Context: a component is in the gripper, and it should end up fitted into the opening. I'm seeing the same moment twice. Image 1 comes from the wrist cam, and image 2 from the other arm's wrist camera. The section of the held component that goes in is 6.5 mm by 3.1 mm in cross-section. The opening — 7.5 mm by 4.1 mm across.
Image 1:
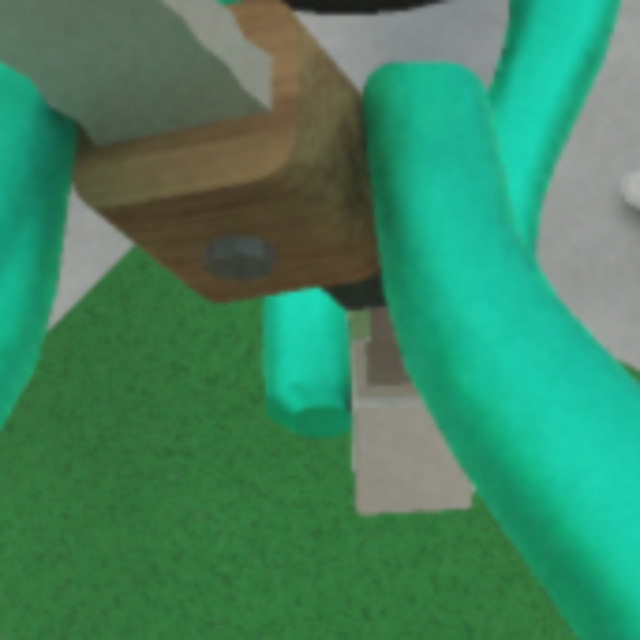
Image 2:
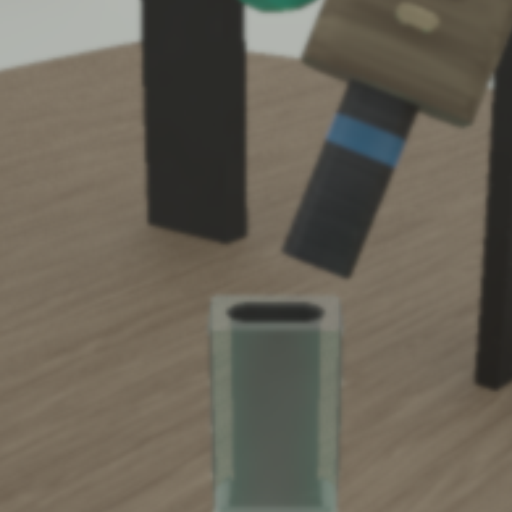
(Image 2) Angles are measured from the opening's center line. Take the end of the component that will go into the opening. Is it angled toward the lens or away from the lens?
Toward the lens
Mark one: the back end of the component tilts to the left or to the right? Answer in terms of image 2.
right
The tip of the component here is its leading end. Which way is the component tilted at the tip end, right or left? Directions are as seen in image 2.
Left
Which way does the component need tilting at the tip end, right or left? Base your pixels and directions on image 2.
Right
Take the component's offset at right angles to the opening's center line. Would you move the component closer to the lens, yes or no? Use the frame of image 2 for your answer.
Yes
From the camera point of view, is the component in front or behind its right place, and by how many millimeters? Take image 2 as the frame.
Behind, 7 mm
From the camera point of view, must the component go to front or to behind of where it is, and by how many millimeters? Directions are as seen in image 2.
To front, 7 mm
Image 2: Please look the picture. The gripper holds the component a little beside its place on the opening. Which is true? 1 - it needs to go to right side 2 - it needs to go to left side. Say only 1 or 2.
2
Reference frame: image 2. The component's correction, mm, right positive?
-3 mm
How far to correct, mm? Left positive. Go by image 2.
3 mm
